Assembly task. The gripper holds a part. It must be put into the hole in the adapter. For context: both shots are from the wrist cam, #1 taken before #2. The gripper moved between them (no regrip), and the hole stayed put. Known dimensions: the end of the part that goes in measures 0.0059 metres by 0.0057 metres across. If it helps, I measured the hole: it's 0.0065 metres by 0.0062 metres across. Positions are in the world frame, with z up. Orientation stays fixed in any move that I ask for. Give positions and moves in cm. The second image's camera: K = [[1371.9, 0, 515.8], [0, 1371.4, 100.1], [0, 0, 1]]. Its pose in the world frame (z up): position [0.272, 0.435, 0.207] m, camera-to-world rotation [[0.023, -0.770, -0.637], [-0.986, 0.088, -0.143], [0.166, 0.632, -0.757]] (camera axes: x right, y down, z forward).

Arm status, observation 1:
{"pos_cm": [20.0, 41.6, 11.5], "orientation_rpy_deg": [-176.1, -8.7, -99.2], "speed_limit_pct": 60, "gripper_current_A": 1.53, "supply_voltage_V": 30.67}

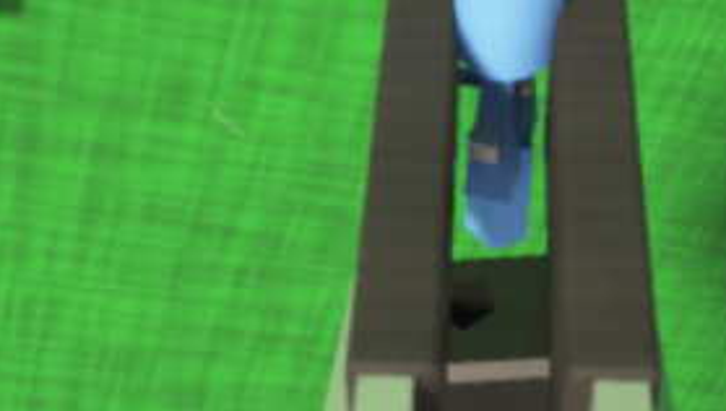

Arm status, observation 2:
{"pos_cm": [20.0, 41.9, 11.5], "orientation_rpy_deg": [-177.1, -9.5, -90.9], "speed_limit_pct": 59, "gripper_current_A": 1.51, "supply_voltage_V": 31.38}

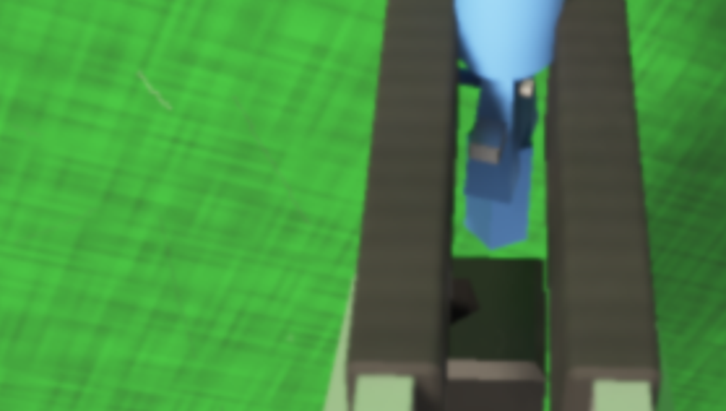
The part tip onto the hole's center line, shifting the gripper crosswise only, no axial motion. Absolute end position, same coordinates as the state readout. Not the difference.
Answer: [20.0, 42.4, 11.4]

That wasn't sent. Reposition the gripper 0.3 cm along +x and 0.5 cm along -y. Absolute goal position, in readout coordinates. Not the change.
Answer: [20.3, 41.4, 11.5]

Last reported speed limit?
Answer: 59%
